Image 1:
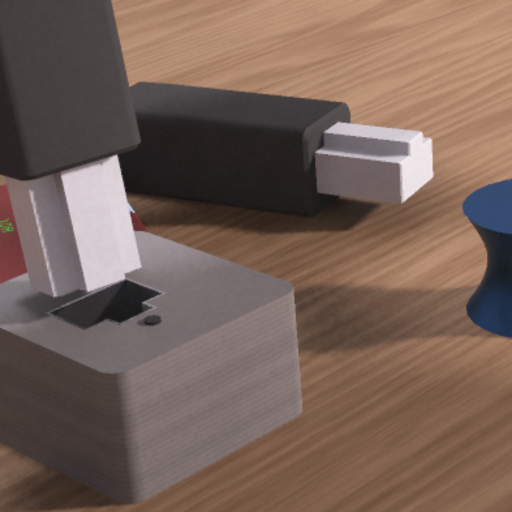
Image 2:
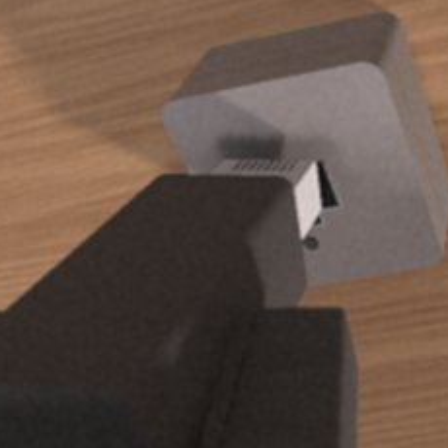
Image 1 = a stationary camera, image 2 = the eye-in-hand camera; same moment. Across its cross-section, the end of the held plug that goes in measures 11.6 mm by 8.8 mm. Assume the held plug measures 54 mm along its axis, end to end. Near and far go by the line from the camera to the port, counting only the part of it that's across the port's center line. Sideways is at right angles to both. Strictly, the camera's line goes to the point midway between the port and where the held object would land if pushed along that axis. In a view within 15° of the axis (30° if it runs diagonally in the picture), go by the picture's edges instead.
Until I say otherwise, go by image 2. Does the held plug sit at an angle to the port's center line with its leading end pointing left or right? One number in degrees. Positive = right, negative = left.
6
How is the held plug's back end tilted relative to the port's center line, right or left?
left
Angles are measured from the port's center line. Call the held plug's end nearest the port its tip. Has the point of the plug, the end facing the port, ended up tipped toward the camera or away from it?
Away from it
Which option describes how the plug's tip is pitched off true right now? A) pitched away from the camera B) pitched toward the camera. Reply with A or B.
A
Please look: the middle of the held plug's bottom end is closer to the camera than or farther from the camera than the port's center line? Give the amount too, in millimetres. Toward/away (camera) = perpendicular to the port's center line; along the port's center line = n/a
closer, 2 mm
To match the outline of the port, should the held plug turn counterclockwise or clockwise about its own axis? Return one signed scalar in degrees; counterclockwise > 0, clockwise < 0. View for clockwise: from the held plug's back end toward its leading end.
12
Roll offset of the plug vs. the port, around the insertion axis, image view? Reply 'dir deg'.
cw 12
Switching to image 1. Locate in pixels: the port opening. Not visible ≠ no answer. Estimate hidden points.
[106, 303]
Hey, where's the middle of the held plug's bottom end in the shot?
[86, 279]
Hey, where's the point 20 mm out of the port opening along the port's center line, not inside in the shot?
[86, 144]
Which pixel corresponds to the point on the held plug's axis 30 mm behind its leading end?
[30, 31]
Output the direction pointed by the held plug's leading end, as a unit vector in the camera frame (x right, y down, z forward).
[0.17, 0.93, 0.32]
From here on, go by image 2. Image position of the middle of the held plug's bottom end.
[274, 183]
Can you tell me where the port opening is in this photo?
[289, 192]
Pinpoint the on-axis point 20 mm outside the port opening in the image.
[248, 285]
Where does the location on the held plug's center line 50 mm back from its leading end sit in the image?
[78, 430]
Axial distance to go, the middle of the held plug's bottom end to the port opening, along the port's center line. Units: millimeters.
2 mm
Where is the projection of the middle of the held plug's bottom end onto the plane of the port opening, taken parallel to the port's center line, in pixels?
[279, 174]
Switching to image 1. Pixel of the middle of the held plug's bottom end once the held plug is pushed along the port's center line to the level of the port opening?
[89, 298]
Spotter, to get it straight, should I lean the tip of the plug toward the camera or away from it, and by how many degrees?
Away from the camera, 8°
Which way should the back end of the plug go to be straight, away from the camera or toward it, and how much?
Toward the camera, 8 degrees.
